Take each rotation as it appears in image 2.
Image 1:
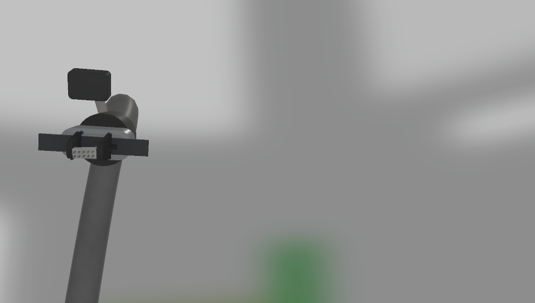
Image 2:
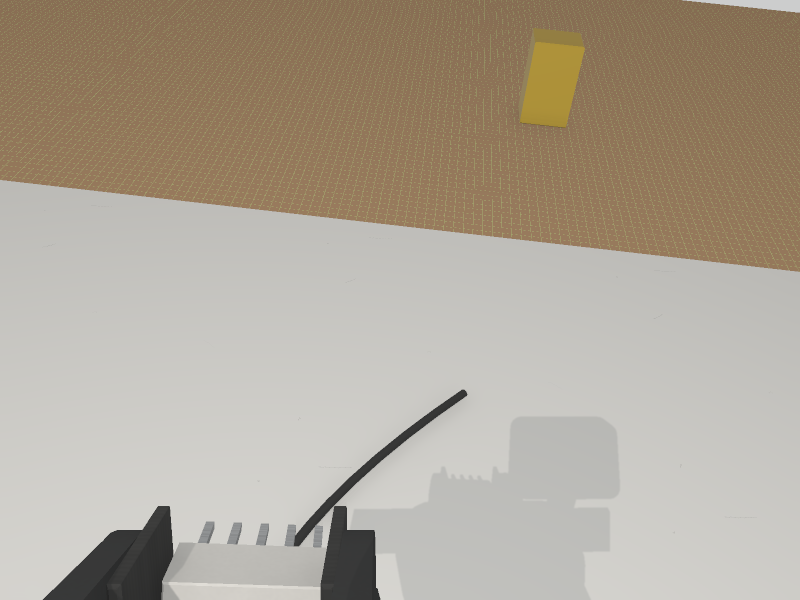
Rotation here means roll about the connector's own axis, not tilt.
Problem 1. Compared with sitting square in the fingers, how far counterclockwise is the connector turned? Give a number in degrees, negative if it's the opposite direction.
-4.4

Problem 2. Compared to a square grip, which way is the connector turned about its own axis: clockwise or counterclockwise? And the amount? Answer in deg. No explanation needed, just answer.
4.4° clockwise
